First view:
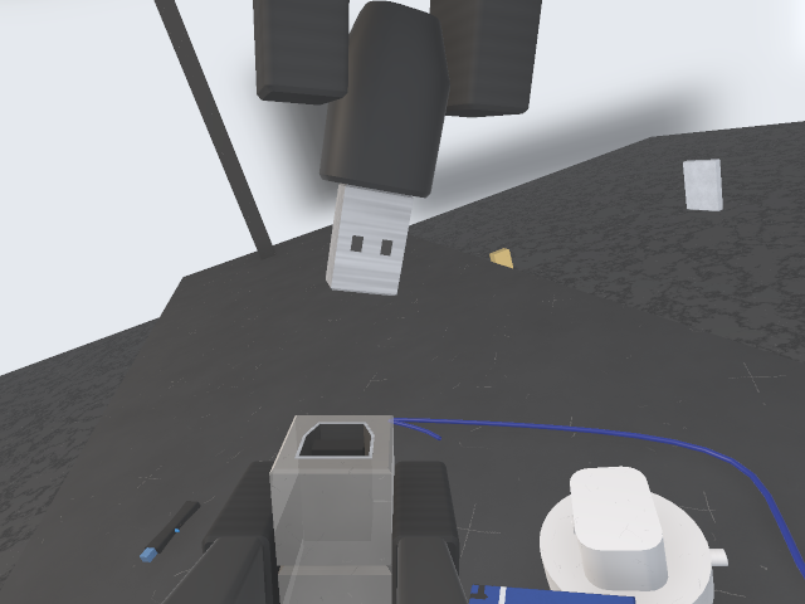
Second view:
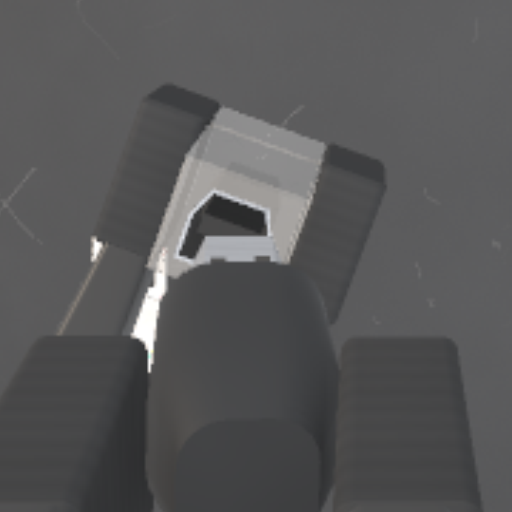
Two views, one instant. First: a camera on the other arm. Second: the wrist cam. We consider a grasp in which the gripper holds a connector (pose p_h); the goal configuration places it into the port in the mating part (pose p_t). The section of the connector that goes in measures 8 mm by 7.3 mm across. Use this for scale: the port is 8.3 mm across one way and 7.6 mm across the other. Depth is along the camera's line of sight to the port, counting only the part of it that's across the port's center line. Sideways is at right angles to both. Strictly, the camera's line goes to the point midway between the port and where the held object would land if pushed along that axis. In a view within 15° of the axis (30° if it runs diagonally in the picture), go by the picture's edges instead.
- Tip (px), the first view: (357, 286)
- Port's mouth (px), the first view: (338, 439)
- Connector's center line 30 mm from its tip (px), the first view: (398, 23)
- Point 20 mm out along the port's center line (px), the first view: (331, 284)
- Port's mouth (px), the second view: (227, 235)
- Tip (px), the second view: (237, 275)
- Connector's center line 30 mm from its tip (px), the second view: (247, 485)
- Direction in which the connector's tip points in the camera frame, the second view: [-0.14, -0.16, 0.98]
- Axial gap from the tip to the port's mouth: 19 mm
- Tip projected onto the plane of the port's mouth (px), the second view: (264, 205)
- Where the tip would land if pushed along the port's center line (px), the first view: (361, 421)

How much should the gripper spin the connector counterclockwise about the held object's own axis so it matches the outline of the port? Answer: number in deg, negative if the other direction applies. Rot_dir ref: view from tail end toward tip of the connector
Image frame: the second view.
-17

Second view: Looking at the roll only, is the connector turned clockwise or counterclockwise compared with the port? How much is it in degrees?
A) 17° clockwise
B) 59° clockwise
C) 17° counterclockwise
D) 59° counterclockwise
C

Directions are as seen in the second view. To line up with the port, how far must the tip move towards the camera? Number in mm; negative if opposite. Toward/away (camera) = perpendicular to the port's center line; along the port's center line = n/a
-5

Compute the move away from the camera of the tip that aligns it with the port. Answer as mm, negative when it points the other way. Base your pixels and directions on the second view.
5

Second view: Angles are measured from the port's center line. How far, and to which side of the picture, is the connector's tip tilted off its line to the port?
10° to the left

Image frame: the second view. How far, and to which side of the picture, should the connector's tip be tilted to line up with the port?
10° to the right
